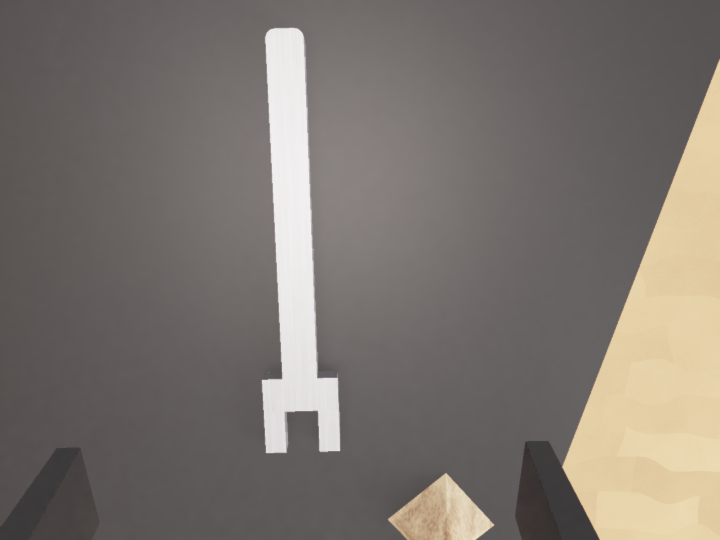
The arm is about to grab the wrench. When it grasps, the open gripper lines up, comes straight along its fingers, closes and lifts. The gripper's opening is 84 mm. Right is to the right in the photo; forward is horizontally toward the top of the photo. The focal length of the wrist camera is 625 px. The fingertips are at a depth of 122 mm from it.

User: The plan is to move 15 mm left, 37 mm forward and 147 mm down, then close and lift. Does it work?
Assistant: Yes

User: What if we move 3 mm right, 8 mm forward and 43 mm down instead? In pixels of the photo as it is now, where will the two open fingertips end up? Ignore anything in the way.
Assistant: (167, 370) and (489, 366)
